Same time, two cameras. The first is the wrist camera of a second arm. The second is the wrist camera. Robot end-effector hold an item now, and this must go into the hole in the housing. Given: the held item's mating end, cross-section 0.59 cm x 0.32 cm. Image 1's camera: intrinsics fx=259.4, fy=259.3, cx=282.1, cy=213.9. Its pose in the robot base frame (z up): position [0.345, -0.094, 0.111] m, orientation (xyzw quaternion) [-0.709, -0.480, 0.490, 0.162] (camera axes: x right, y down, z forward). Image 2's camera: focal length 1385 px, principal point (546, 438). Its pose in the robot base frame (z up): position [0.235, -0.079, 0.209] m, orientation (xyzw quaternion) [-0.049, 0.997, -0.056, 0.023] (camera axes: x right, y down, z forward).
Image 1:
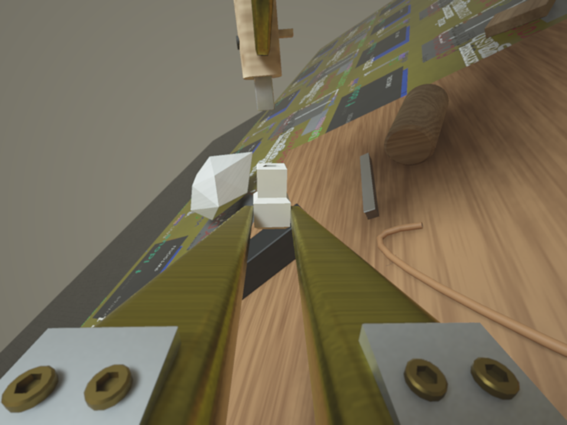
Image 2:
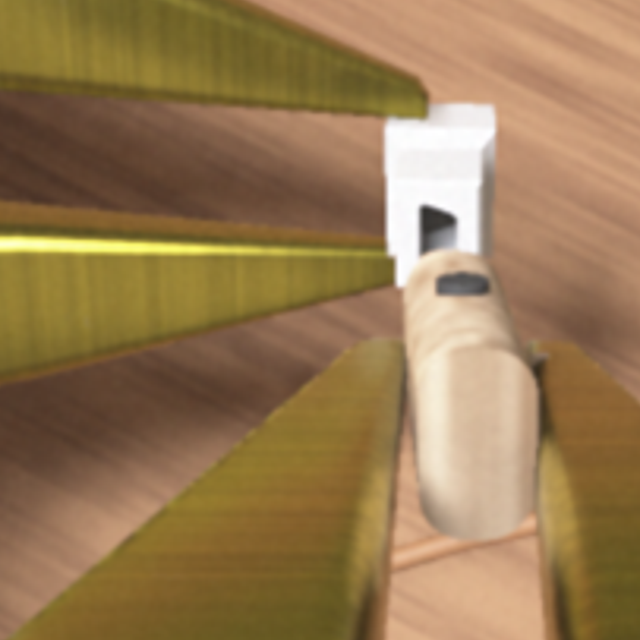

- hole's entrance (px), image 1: (271, 165)
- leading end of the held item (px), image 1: (266, 110)
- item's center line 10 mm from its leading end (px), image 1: (262, 77)
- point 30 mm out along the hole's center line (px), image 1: (271, 73)
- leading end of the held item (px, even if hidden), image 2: (444, 293)
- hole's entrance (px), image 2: (438, 236)
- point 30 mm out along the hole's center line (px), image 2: (430, 371)
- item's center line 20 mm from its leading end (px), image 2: (462, 375)
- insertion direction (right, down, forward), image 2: [-0.05, -0.47, 0.88]
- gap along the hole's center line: 19 mm
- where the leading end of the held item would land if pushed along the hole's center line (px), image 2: (447, 218)
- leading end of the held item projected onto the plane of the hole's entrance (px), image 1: (266, 165)

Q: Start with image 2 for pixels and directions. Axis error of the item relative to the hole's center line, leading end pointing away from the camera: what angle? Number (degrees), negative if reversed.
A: 6

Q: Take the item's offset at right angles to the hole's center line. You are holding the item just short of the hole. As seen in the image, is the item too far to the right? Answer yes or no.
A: Yes

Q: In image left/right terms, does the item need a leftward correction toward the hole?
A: Yes

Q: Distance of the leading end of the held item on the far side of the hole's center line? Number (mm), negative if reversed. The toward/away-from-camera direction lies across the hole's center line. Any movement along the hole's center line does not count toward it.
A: -2

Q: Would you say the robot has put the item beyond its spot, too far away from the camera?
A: No

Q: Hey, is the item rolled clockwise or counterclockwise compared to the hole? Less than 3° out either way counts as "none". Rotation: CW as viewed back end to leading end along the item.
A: none
